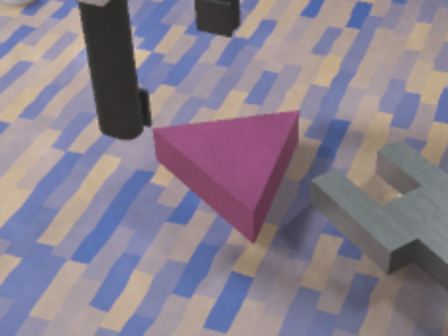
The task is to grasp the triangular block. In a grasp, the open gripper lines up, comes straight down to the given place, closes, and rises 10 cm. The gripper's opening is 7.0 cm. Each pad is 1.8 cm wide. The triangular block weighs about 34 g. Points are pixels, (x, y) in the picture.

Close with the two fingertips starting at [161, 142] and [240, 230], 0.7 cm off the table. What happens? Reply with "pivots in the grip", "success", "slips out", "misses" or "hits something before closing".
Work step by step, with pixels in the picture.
Way in: a finger hits the triangular block at [253, 214].
Answer: hits something before closing
